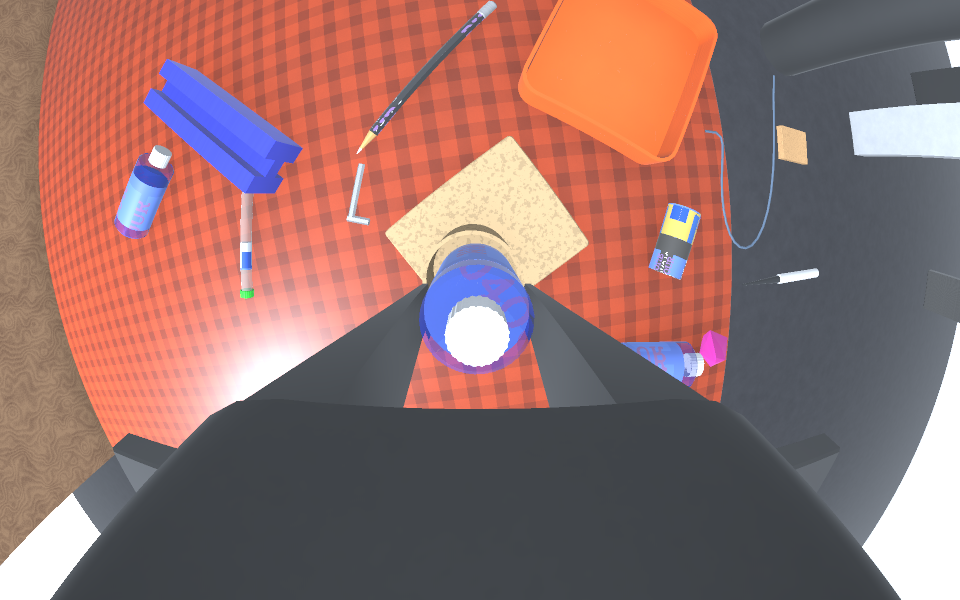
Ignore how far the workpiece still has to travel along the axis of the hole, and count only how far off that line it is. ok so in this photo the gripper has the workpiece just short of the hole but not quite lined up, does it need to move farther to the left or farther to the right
farther to the left
